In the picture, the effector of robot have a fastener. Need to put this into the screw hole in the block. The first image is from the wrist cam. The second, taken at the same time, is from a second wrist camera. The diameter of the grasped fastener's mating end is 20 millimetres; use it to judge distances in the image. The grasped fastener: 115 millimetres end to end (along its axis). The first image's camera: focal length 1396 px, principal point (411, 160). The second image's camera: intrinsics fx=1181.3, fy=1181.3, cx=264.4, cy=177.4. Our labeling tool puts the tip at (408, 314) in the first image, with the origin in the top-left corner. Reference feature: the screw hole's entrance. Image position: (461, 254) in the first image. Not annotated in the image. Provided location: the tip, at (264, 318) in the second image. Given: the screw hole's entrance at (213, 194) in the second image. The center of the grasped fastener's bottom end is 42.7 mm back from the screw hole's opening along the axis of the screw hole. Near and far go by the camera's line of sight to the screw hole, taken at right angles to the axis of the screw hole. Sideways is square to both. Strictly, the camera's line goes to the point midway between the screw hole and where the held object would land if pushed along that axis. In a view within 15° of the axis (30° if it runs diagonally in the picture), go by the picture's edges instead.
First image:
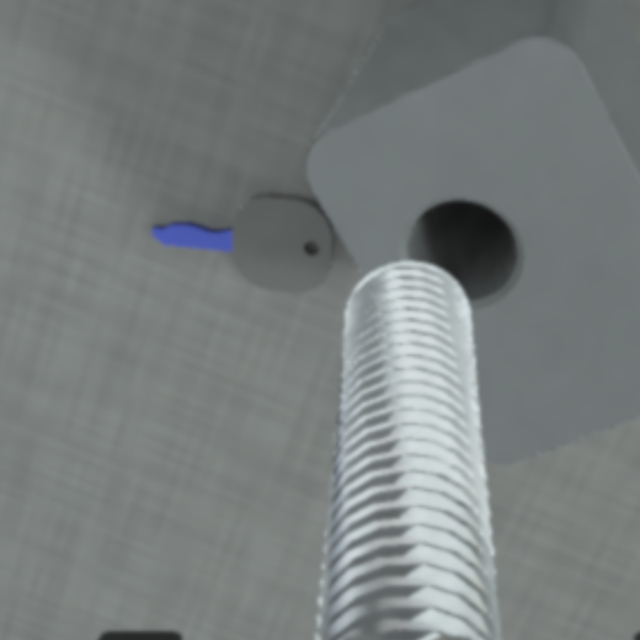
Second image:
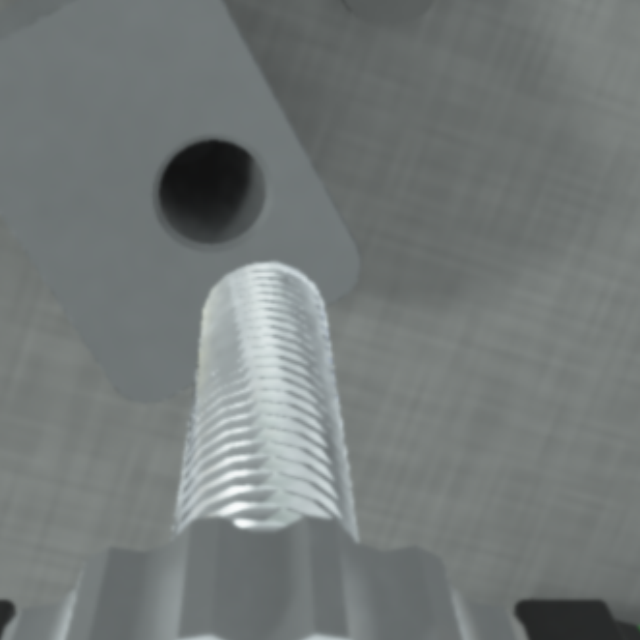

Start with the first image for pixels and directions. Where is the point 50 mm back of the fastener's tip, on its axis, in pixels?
(408, 504)

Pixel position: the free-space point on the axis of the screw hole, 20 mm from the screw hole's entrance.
(446, 303)

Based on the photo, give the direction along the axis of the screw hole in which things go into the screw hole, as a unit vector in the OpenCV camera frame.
[0.16, -0.37, 0.92]

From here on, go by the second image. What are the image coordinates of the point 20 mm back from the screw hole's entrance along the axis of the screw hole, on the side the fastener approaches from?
(226, 222)

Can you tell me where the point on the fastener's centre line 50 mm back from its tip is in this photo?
(264, 469)

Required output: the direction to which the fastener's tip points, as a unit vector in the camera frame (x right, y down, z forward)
[0.00, -0.24, 0.97]

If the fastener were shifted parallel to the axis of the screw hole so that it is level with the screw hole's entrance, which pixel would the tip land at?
(230, 241)

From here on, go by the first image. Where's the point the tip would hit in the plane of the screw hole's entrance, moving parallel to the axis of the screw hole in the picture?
(445, 205)

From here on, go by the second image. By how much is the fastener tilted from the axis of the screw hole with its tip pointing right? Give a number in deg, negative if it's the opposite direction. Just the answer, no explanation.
9

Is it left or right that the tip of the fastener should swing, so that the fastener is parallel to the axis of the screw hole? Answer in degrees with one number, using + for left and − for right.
9

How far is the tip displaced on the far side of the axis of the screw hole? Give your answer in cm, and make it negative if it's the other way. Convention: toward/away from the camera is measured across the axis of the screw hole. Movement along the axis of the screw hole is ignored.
1.01

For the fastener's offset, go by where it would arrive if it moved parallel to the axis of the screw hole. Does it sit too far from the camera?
Yes.
